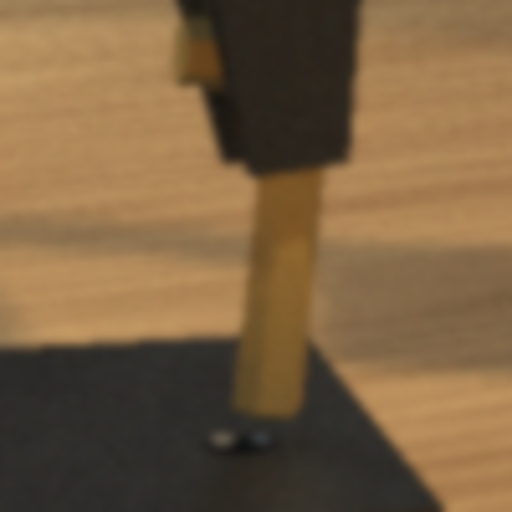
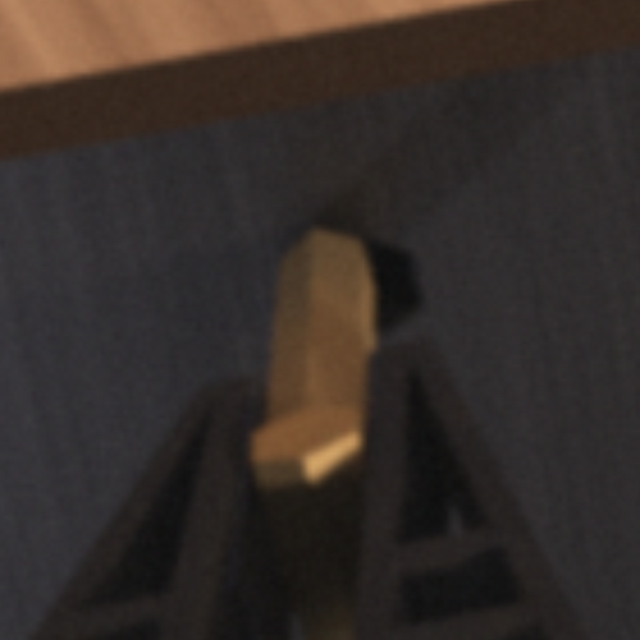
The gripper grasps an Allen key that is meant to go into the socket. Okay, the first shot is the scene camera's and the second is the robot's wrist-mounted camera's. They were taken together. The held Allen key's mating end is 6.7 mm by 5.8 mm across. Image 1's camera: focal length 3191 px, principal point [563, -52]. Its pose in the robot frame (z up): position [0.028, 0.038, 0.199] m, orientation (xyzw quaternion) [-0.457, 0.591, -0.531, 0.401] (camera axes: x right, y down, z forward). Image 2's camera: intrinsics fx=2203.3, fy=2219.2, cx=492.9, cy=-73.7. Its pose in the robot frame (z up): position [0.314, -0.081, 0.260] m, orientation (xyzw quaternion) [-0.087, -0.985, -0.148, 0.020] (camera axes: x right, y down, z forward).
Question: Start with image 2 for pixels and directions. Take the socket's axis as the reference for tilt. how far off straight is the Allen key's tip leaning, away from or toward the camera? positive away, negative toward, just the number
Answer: +5.9°

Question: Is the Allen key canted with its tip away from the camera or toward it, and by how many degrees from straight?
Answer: Tip away from the camera, 5.9°

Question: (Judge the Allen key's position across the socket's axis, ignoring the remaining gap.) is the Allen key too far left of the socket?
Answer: yes

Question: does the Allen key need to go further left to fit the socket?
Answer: no

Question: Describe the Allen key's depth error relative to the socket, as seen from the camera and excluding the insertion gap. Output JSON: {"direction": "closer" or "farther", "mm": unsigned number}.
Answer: {"direction": "closer", "mm": 2.5}

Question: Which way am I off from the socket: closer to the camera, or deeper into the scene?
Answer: Closer to the camera.

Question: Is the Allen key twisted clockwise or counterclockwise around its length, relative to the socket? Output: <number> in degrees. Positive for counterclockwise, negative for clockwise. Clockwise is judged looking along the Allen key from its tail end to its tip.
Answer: 3.7
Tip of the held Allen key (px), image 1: [266, 411]
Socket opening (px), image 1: [239, 444]
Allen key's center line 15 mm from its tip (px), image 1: [282, 260]
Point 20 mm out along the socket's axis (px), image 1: [239, 240]
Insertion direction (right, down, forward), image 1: [-0.01, 0.99, 0.12]
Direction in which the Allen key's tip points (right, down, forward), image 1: [-0.11, 0.99, 0.11]
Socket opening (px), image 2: [371, 288]
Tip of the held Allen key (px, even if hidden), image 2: [326, 271]
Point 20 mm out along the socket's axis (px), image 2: [375, 430]
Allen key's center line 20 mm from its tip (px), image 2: [323, 383]
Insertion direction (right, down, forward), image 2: [-0.06, -0.29, 0.96]
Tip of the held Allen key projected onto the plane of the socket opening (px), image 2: [326, 257]
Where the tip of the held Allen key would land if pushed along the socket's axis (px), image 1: [266, 435]
